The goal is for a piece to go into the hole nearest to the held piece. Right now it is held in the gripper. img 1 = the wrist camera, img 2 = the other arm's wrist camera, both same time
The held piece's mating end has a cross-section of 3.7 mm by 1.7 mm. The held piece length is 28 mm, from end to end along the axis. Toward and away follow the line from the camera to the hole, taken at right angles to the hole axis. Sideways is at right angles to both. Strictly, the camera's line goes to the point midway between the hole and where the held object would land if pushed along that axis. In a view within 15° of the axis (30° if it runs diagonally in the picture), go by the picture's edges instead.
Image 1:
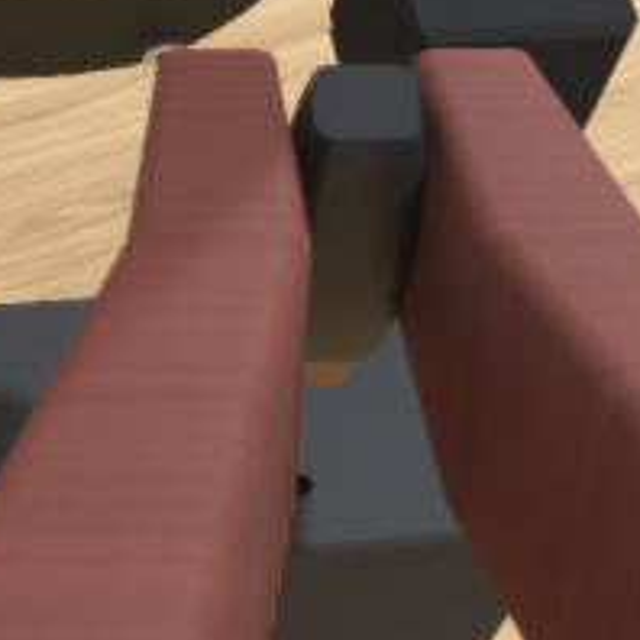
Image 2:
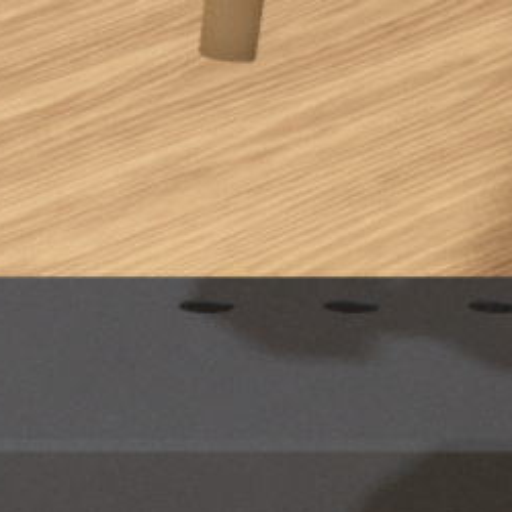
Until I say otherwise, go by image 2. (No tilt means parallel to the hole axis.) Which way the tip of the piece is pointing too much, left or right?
It points too much to the left.
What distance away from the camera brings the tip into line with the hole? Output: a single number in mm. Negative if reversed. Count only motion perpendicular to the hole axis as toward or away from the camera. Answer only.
-0.9
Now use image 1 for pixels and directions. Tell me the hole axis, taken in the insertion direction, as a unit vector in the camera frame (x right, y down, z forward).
[-0.09, 0.62, 0.78]
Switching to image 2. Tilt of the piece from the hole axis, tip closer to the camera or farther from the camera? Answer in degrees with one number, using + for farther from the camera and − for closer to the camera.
2
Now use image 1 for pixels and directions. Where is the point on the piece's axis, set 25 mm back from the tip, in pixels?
x=360, y=133
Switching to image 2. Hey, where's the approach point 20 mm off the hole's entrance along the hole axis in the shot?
x=216, y=12
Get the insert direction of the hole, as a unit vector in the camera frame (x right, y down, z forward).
[0.00, 0.80, 0.60]
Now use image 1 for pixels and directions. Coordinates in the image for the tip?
x=319, y=376
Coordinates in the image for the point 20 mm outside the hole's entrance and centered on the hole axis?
x=337, y=340
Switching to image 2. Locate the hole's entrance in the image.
x=206, y=306
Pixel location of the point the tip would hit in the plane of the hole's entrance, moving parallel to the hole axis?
x=217, y=300
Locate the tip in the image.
x=226, y=57
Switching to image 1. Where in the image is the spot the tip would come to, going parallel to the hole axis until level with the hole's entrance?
x=277, y=496
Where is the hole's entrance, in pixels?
x=286, y=485
